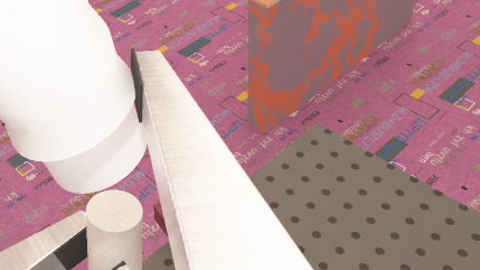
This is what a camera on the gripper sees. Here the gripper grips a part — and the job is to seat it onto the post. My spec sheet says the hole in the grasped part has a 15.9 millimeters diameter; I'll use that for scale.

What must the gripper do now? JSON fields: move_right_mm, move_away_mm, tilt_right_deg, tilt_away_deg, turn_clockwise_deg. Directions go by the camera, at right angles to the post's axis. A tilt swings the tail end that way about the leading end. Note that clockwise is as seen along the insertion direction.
{"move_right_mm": 3.3, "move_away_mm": 3.1, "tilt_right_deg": 24, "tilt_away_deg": 3, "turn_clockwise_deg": 0}
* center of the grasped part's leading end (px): (99, 152)
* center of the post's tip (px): (114, 210)
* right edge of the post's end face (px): (142, 210)
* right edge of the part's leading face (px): (148, 136)
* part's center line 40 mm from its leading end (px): (23, 27)
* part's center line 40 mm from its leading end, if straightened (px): (96, 8)
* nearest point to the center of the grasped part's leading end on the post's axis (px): (113, 143)
